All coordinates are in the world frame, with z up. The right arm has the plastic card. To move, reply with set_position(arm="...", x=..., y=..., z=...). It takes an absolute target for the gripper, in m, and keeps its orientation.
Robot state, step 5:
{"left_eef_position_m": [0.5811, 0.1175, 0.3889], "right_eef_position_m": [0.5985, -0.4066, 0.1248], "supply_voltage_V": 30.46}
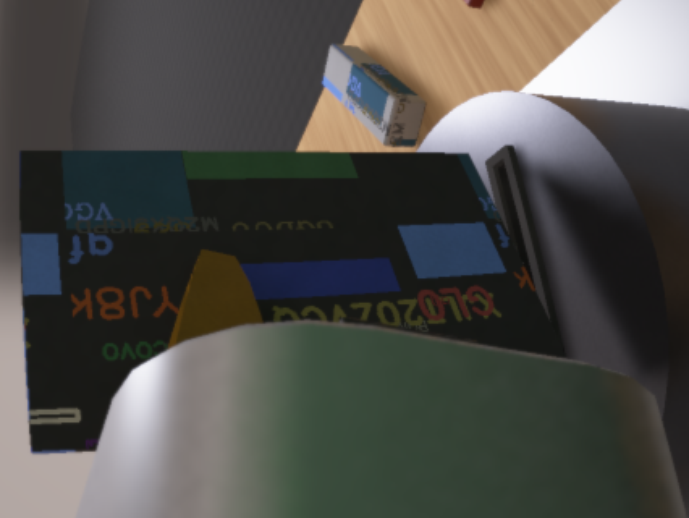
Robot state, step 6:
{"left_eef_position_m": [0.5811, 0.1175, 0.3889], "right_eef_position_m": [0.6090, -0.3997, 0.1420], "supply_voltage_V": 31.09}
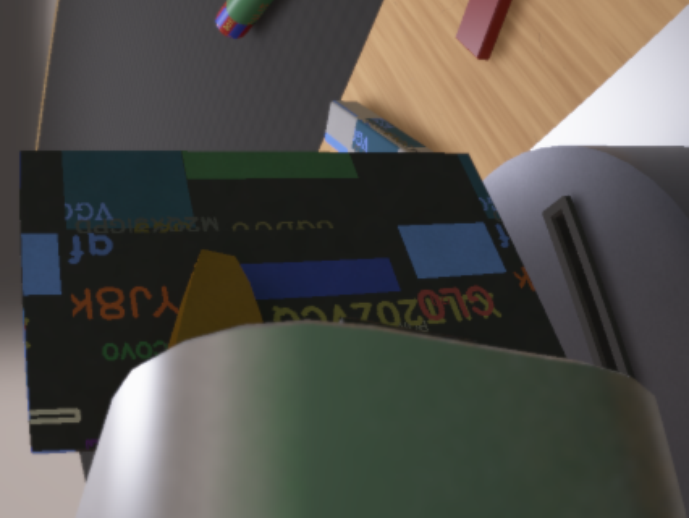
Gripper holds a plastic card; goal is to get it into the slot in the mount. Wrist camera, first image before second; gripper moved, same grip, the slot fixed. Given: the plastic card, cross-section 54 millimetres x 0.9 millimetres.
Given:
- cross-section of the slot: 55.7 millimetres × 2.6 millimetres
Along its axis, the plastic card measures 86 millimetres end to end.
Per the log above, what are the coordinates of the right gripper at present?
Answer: [0.6090, -0.3997, 0.1420]
